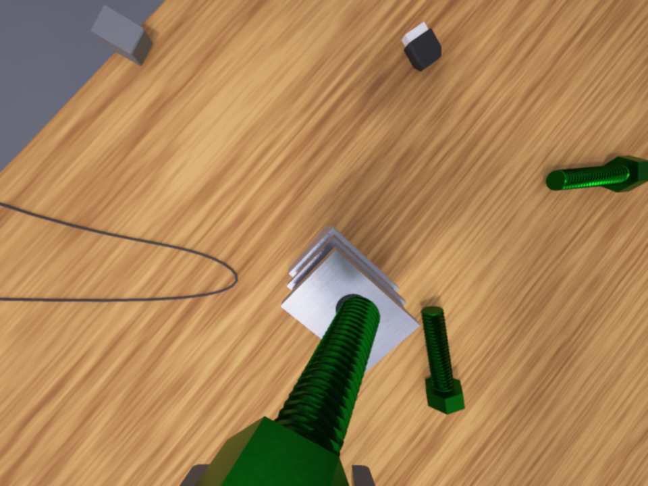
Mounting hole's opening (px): (352, 309)
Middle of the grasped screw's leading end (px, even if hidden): (360, 313)
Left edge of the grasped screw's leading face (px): (342, 313)
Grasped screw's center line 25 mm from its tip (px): (346, 345)
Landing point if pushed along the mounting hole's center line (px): (353, 287)
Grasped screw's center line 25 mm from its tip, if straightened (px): (368, 346)
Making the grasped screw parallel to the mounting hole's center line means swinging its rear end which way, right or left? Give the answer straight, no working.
Right
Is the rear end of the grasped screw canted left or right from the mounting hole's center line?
Left
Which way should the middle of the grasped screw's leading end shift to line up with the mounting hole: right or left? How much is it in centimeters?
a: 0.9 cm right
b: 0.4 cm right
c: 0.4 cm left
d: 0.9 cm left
c
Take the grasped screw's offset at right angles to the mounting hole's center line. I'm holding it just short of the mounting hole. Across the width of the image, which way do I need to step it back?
To the left.
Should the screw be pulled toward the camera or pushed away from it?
pushed
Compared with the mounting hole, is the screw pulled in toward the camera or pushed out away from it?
Pulled in
